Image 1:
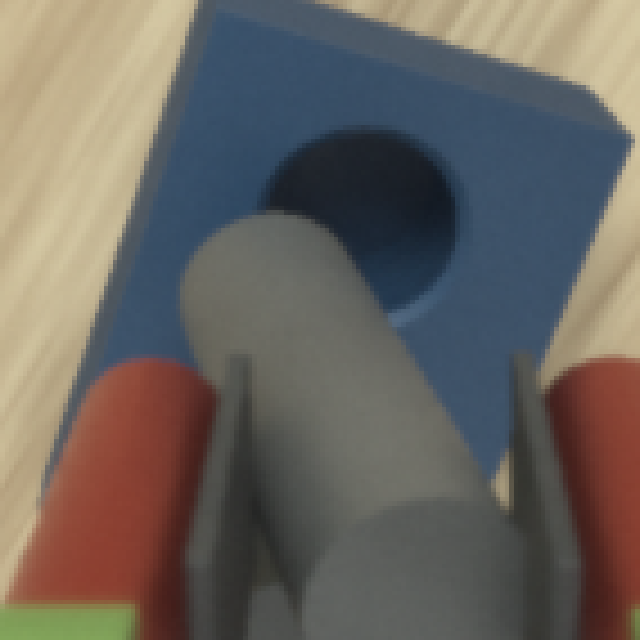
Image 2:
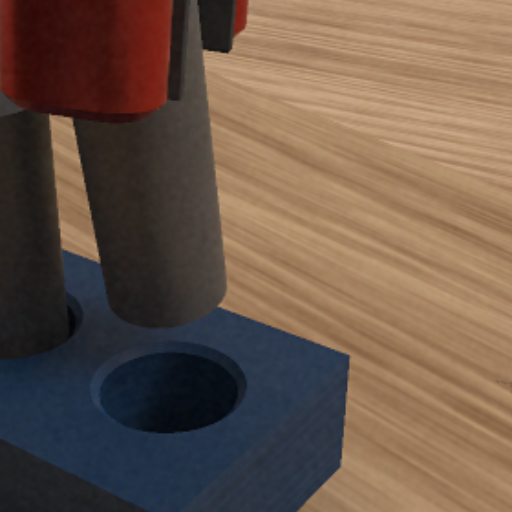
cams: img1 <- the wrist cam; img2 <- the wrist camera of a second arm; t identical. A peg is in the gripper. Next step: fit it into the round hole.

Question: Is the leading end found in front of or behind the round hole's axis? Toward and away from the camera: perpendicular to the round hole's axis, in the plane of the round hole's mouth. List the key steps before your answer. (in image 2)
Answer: Image 2: leading end at (167,289), round hole at (168,384)
Image 1: leading end at (268,297), round hole at (362,232)
Let g be the gap along the axis, d the offset away from image 2's camera, and s the offset to the right in image 2
s ≈ 0.2 mm
In image 2 it looks 14.1 mm out along the axis: 0.81 g + 0.59 d = 14.1
In image 1 it looks -10.9 mm across the axis (right is positive): -1.0 d = -10.9
Solving: g = 9.5 mm, d = 10.9 mm
=> behind

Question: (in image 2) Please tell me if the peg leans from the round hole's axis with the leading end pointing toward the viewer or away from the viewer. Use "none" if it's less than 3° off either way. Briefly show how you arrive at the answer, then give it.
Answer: Leading end at (167,289)
20 mm back along its center line: (149,173)
If it were straight, that would be at (163,164)
The difference has a component of 6.6 px toward the viewer
At about 3.22 px/mm, that's 6.6 / 3.22 = 2.0 mm
Its rear end leans asin(2.0 / 20) = 6° that way, so its leading end points away from the viewer
=> away

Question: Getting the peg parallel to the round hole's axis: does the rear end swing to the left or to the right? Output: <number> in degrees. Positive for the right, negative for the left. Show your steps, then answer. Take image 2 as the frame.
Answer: Leading end at (167,289)
20 mm back along its center line: (149,173)
If it were straight, that would be at (163,164)
The difference has a component of 13.8 px to the left
At about 7.28 px/mm, that's 13.8 / 7.28 = 1.9 mm
Its rear end leans asin(1.9 / 20) = 5° that way, so its leading end points to the right
=> +5
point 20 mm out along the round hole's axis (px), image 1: (385,299)
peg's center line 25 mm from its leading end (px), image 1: (323,407)
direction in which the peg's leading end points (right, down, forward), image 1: [-0.17, -0.41, 0.90]
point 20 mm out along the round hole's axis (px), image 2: (164,265)
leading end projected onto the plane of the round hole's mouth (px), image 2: (168,343)
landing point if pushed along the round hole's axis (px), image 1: (261,265)

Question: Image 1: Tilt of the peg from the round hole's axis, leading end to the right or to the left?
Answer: left

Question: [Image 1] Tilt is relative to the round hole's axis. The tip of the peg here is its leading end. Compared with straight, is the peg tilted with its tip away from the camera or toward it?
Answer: It's tilted with its tip toward the camera.

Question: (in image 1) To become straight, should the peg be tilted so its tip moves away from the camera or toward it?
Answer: It should be tilted so its tip moves away from the camera.
